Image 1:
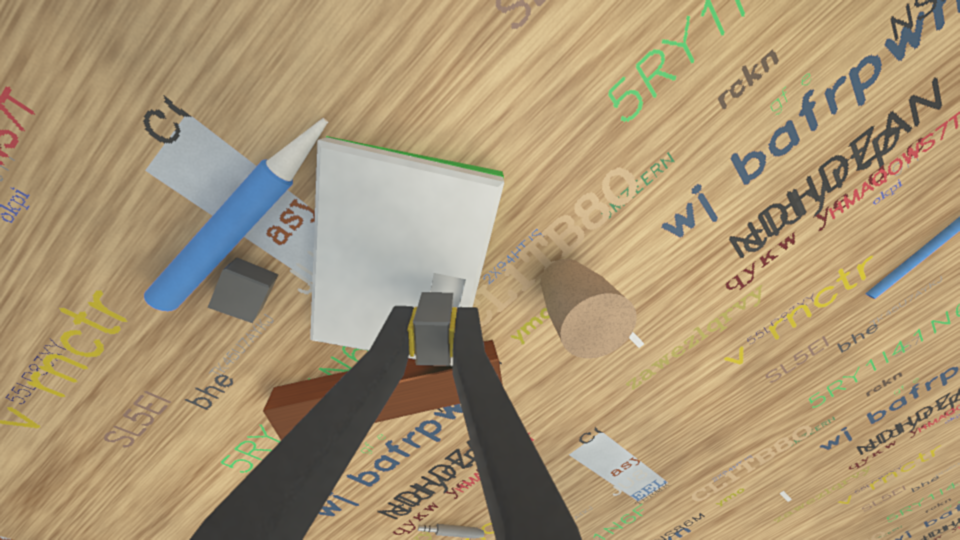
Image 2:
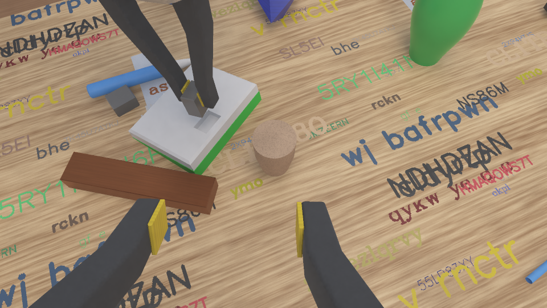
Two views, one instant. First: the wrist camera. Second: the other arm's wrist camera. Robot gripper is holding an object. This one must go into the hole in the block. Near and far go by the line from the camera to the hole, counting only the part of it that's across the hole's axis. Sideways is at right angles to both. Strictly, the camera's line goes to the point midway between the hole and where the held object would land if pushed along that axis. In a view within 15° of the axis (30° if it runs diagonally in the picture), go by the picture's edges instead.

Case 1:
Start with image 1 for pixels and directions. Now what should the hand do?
Roll the object 12° clockwise, as seen from its back end. Move the object 2 mm to the right and 1 mm further from the camera. Then slide it straight in.
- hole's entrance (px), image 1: (445, 296)
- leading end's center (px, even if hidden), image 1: (438, 311)
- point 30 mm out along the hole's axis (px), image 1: (438, 340)
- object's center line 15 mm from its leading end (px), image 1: (434, 335)
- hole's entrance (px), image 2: (207, 121)
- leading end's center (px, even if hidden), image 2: (201, 108)
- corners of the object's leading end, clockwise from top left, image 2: (200, 98), (211, 101), (202, 117), (190, 114)
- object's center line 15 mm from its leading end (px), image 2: (194, 95)
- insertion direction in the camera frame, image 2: [0.15, 0.54, 0.83]
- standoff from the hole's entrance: 14 mm
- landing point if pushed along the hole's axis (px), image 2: (206, 119)
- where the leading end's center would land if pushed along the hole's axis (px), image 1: (441, 292)
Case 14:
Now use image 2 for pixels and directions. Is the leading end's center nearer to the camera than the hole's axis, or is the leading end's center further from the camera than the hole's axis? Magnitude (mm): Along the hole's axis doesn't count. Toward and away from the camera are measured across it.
2 mm further
